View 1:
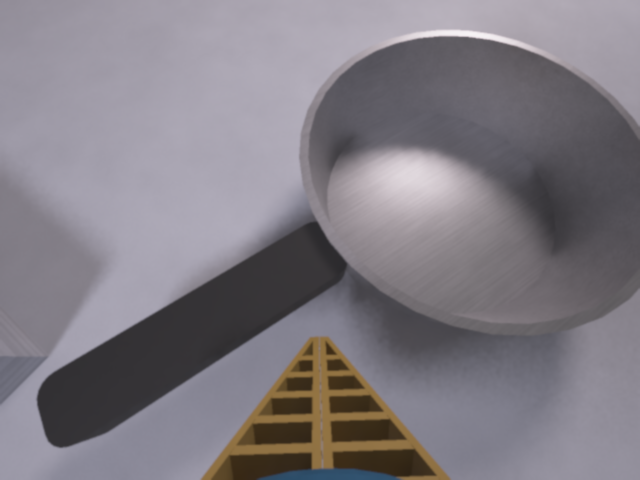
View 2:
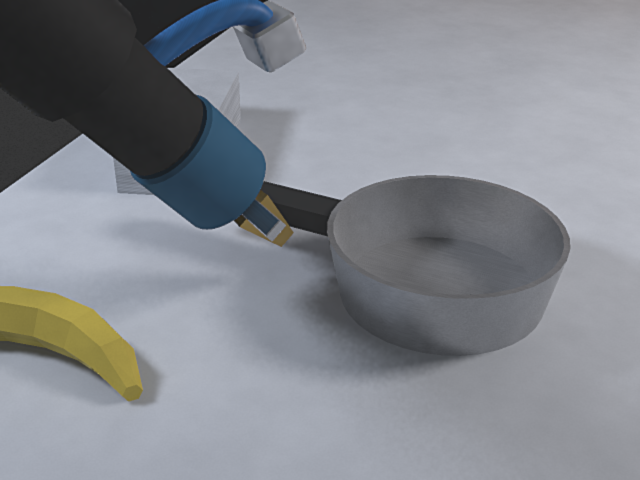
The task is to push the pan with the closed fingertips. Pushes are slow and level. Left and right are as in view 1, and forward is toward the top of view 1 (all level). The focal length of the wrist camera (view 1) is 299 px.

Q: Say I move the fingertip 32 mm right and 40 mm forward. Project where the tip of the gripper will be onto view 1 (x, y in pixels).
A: (401, 242)

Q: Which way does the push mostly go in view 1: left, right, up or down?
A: up

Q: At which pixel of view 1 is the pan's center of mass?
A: (435, 195)

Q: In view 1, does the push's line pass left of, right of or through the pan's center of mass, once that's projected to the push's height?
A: Through it

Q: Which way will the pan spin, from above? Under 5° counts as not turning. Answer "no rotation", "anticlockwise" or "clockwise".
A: no rotation

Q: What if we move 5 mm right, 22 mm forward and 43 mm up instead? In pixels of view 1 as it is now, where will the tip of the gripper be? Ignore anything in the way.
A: (340, 249)

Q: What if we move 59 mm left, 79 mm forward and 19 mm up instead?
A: (164, 128)

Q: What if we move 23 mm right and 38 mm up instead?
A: (420, 346)
